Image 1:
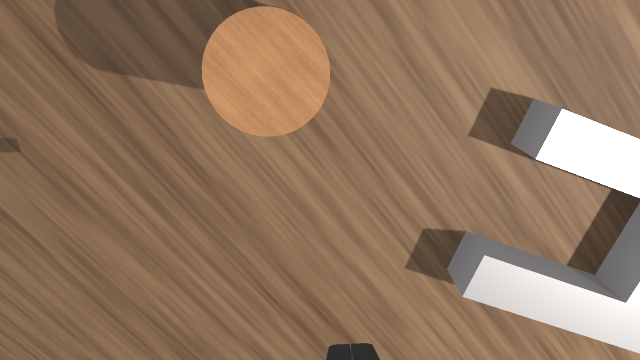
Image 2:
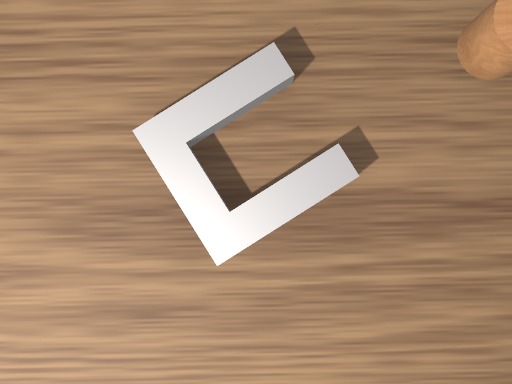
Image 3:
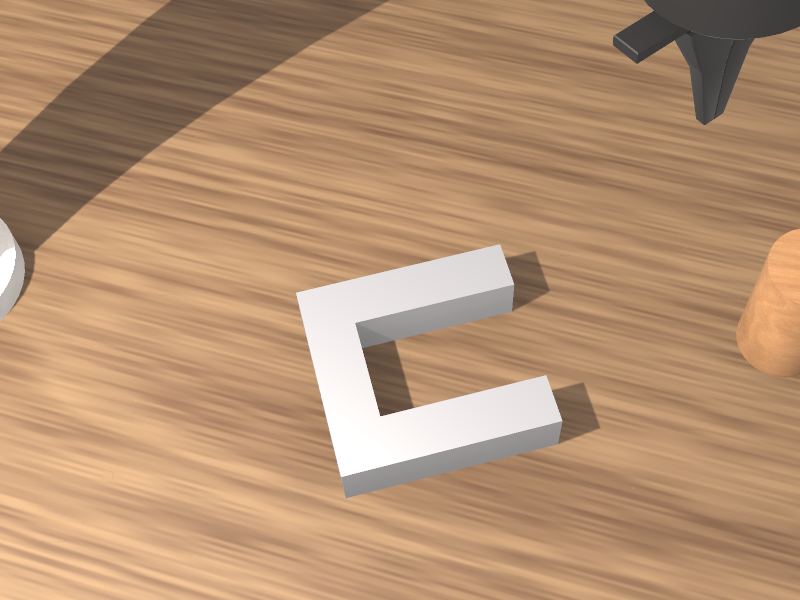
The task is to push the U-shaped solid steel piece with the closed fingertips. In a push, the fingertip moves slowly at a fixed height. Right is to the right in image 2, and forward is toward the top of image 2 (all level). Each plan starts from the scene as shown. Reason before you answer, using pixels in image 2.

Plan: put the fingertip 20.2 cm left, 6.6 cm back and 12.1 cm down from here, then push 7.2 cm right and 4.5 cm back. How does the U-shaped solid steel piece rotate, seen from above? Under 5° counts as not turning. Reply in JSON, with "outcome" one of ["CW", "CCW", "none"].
Center of mass: (235, 161)
Path: (111, 104) to (215, 169)
Looking along the push, its line passes 1.2 cm right of the center of mass.
Pushing on the right turns it counterclockwise.
Answer: {"outcome": "CCW"}

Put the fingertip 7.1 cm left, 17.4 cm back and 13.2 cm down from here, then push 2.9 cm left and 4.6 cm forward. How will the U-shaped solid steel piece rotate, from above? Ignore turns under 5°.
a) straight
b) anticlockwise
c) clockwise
Center of mass: (235, 161)
Path: (299, 259) to (258, 194)
Looking along the push, its line passes 0.1 cm right of the center of mass.
That leaves almost no lever to turn it.
Answer: a
